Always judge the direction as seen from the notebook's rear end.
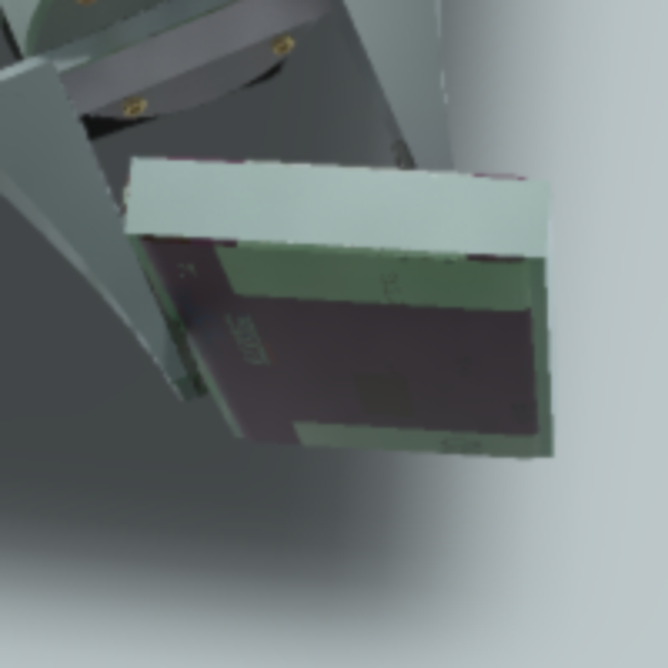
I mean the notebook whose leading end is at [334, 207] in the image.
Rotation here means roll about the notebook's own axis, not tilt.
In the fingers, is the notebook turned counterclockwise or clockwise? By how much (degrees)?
28° counterclockwise
